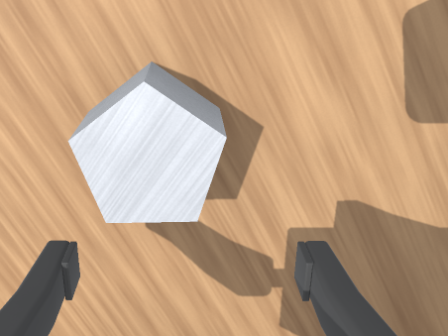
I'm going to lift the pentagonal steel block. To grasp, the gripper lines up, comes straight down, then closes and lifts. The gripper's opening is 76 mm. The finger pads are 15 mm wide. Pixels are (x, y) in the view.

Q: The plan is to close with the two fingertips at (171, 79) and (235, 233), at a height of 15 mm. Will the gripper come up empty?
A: Yes
